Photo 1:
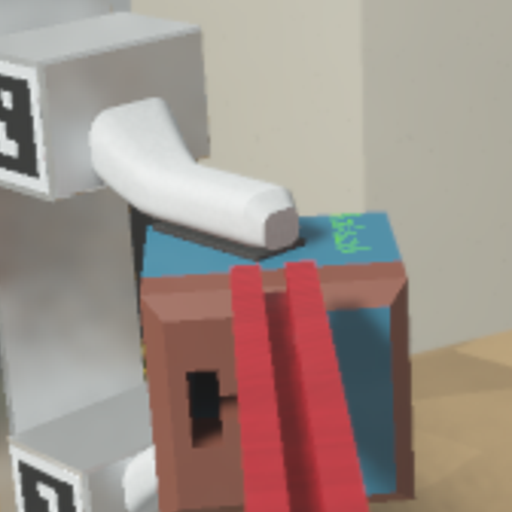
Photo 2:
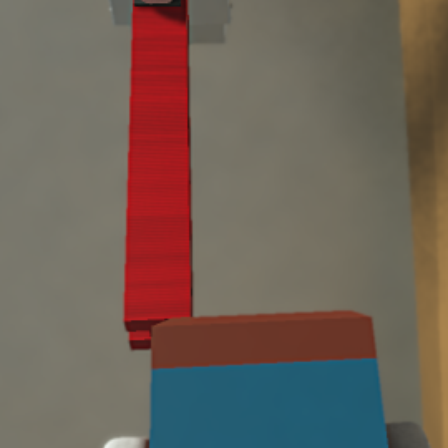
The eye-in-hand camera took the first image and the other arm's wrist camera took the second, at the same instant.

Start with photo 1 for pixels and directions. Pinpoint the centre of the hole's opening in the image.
(231, 407)

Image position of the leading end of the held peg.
(274, 303)

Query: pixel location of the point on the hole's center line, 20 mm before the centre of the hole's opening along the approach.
(233, 490)

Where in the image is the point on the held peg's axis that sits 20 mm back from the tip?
(284, 376)

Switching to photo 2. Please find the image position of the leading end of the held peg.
(159, 334)

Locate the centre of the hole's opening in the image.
(256, 337)

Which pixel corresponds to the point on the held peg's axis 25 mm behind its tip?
(160, 188)

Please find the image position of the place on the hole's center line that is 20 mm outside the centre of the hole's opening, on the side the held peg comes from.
(250, 212)

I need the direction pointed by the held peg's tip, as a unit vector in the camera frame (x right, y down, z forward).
[0.09, 0.84, -0.53]

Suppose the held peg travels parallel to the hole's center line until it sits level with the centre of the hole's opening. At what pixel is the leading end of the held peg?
(159, 359)

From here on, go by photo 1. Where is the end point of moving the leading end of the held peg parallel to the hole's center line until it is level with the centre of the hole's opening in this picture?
(273, 291)

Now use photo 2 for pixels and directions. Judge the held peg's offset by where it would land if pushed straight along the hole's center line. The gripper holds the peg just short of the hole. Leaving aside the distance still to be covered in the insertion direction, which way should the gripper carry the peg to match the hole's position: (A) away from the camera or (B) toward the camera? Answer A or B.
B

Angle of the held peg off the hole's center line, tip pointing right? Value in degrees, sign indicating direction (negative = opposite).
0
